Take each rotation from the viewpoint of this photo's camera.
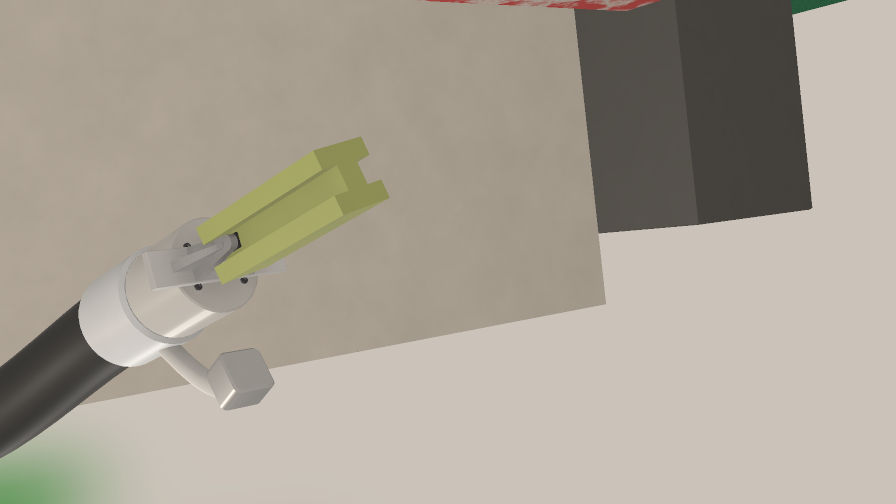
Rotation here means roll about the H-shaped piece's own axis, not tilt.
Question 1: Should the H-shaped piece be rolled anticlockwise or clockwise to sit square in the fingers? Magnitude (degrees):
Clockwise, 11°
